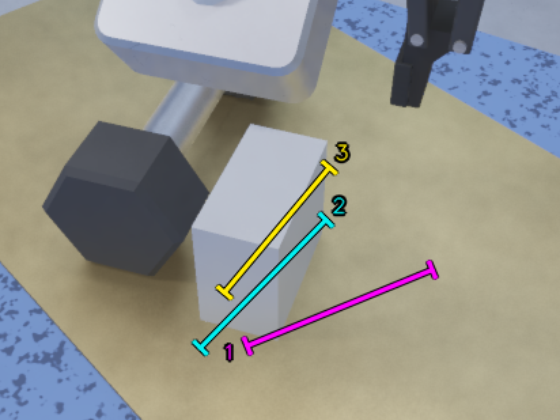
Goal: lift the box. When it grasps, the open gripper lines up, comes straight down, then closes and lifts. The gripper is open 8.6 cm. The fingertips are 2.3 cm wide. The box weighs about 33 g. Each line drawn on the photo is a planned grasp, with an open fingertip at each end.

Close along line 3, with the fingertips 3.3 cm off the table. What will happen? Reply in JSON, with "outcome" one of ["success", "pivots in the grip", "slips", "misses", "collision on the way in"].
{"outcome": "success"}
